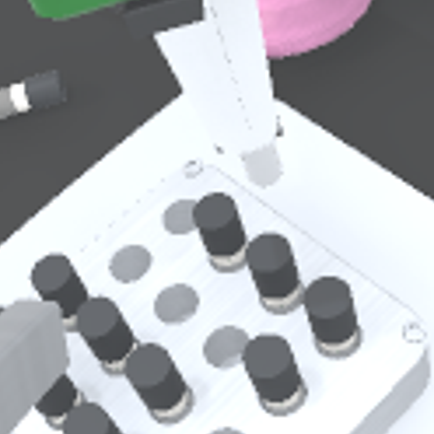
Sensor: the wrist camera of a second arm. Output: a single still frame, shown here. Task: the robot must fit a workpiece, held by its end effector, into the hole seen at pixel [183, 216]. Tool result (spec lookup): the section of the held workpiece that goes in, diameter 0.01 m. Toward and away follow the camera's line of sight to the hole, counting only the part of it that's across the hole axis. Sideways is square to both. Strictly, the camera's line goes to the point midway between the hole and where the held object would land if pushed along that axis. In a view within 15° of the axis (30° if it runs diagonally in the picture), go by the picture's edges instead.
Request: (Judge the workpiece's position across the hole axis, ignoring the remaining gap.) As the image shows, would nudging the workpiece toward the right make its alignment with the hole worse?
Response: Yes
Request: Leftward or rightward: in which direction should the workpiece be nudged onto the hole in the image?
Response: Leftward
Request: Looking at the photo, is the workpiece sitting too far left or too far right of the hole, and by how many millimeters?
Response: Too far right, 26.3 mm
